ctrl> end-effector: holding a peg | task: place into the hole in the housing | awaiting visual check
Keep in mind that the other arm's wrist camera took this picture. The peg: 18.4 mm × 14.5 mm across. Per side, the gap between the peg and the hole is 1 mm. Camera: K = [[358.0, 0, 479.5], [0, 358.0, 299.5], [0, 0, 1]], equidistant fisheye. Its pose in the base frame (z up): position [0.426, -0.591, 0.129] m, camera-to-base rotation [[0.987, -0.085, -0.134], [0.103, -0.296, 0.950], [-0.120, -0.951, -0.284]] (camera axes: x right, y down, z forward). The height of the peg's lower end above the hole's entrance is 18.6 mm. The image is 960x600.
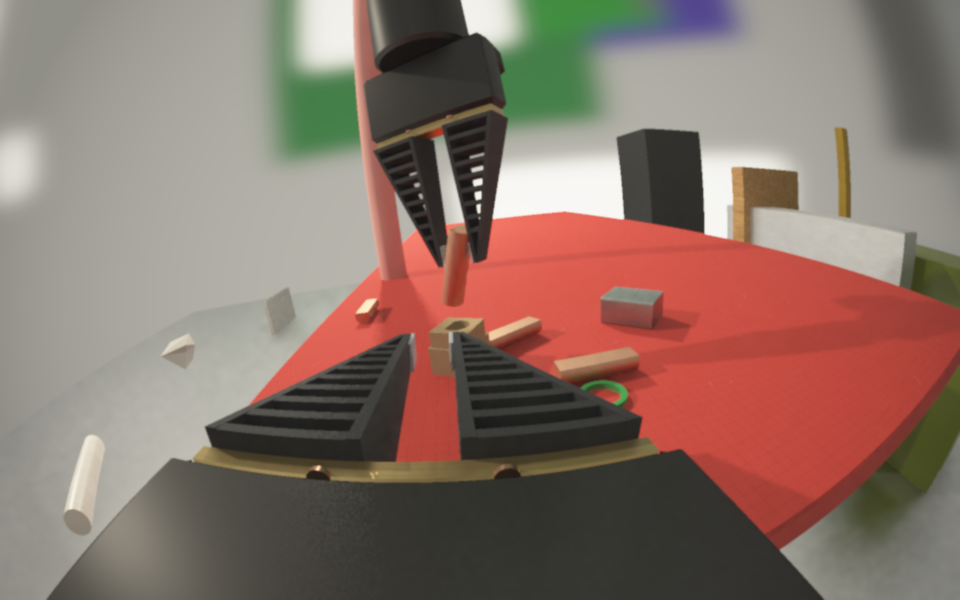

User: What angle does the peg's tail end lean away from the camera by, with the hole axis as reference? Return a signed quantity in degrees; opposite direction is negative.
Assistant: -16

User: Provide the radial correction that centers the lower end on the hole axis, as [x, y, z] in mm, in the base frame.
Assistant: [1.9, -5.4, 0.0]

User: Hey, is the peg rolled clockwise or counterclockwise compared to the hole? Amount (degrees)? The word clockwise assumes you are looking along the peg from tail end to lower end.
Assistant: clockwise, 2°

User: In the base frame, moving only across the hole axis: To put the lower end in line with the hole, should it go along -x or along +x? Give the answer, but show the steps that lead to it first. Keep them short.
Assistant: Move right ≈ 0.7 mm, along [0.98, 0.22, 0.00]
Move farther from the camera ≈ -5.7 mm, along [-0.22, 0.98, 0.00]
x: 0.7 × 0.98 + -5.7 × -0.22 = 1.9 mm
Answer: +x

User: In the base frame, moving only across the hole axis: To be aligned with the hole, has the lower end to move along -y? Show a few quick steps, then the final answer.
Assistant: Move right ≈ 0.7 mm, along [0.98, 0.22, 0.00]
Move farther from the camera ≈ -5.7 mm, along [-0.22, 0.98, 0.00]
y: 0.7 × 0.22 + -5.7 × 0.98 = -5.4 mm
Answer: yes

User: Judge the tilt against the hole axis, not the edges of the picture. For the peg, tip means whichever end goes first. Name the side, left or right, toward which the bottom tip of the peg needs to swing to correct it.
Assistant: right

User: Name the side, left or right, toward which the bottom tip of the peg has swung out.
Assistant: left

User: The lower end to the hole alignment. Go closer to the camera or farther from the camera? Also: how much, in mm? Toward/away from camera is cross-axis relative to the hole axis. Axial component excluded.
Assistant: Can't tell exactly from this view: probably between 13.0 mm closer and 3.0 mm closer. A closer look or another angle would help.

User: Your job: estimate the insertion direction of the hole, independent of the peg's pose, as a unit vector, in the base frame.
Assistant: [0.00, 0.00, -1.00]
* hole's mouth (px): (456, 325)
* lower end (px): (452, 300)
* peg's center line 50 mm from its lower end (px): (459, 239)
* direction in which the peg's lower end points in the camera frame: [-0.14, 0.85, 0.51]
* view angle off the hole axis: 70°
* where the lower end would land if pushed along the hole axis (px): (455, 323)
